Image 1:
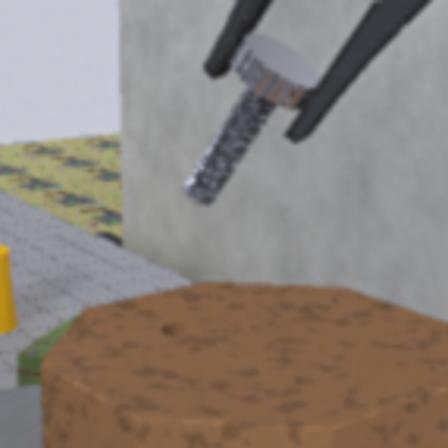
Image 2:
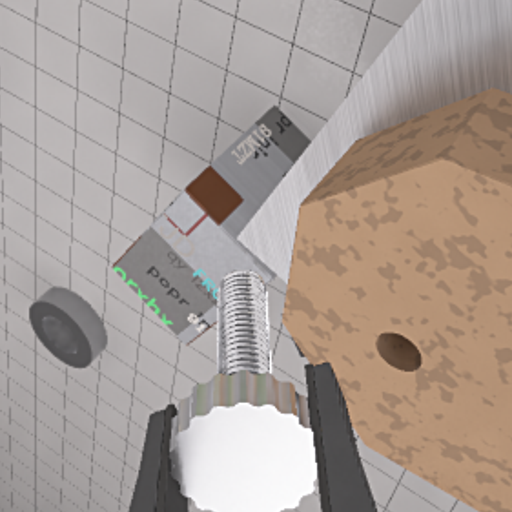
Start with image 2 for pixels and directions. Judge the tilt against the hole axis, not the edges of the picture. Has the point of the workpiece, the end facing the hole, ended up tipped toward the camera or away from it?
Away from it

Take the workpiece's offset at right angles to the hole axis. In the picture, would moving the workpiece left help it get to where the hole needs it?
No

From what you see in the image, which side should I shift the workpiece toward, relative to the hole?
The right

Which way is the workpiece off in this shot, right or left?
It's off to the left.

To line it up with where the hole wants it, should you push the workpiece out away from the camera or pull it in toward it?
Push out

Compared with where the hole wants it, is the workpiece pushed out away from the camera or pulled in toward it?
Pulled in

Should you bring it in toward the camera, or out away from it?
Out away from it

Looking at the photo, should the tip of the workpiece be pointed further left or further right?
It should be pointed further right.

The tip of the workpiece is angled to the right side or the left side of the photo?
It is angled to the left side.

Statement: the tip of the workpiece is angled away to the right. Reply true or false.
false
